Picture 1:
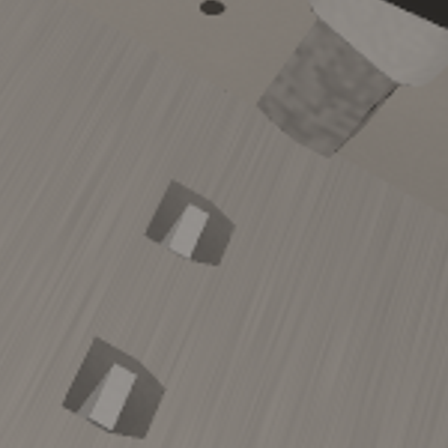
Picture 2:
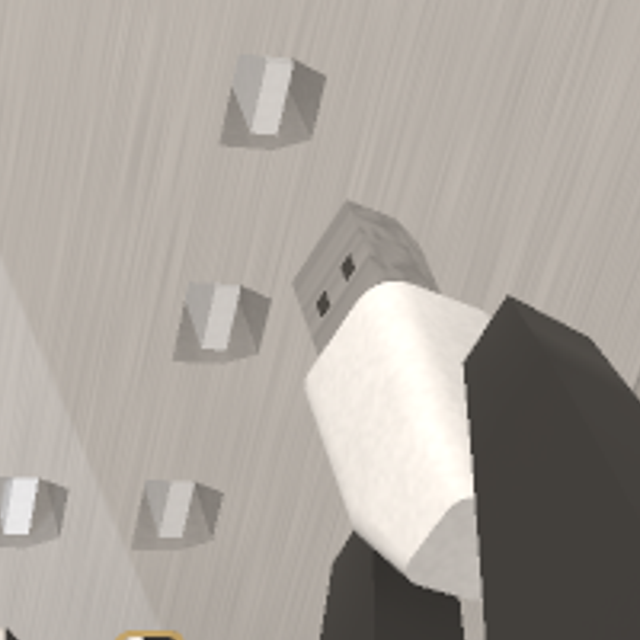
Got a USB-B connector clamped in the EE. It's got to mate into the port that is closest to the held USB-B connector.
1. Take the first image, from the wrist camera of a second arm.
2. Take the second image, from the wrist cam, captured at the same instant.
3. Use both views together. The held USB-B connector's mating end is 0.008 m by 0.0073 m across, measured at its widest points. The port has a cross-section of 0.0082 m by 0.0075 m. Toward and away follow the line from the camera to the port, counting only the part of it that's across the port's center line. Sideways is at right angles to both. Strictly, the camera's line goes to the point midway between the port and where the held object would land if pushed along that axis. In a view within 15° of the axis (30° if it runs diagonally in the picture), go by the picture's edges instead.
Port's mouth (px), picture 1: [192, 226]
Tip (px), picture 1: [312, 115]
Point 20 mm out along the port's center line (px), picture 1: [293, 90]
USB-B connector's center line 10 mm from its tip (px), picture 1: [374, 35]
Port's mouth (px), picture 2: [274, 104]
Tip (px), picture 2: [358, 254]
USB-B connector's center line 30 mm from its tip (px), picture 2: [466, 524]
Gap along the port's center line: 19.4 mm
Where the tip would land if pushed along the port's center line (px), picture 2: [299, 117]
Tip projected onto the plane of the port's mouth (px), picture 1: [211, 245]

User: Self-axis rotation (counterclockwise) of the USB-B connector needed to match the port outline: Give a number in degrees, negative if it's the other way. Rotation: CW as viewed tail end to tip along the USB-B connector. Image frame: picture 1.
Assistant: 18

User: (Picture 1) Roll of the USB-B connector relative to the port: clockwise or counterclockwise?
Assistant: Clockwise

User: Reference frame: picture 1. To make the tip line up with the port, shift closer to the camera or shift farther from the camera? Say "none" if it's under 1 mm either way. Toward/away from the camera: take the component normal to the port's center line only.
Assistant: none
